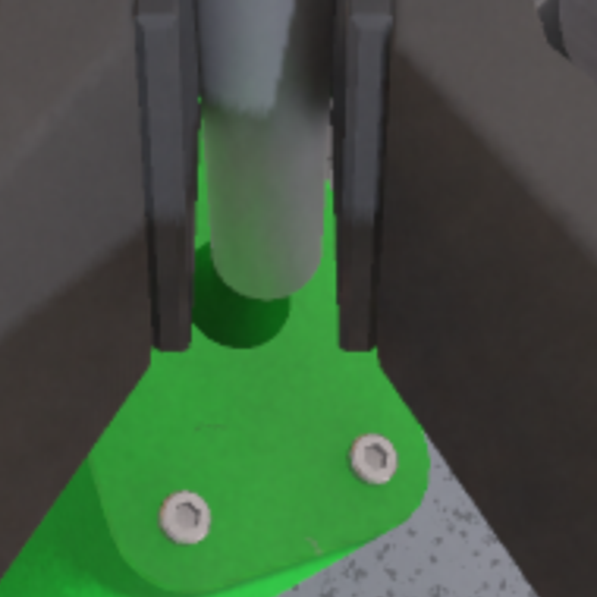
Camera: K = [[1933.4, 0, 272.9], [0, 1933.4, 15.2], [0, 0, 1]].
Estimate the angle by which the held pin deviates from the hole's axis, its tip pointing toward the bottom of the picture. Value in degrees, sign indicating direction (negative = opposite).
1
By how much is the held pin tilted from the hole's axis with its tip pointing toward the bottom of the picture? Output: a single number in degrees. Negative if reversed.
1
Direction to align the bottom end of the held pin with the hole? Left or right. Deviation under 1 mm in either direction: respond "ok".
right
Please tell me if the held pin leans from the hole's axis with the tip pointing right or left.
right
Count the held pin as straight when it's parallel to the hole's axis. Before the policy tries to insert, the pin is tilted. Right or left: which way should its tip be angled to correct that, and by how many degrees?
Left, 20 degrees
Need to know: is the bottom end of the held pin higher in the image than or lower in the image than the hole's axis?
lower
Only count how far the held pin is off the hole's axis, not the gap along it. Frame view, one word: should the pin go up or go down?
up
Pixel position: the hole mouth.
(236, 292)
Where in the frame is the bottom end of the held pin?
(266, 247)
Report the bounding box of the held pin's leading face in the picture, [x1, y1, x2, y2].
[211, 196, 322, 299]
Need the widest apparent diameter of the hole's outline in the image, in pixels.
117
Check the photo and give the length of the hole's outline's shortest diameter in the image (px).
104
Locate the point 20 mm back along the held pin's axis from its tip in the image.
(265, 126)
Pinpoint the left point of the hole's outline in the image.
(180, 285)
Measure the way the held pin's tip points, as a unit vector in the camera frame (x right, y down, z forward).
[0.00, 0.49, 0.87]
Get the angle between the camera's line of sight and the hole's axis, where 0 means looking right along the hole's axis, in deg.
27
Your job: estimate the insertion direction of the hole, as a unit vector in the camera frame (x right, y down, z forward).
[-0.34, 0.44, 0.83]
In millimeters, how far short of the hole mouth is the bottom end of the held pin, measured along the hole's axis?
14 mm
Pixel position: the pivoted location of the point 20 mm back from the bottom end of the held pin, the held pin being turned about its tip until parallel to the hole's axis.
(371, 139)
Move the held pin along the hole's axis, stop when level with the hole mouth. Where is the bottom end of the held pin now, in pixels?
(207, 308)
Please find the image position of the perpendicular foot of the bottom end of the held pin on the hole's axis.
(297, 230)
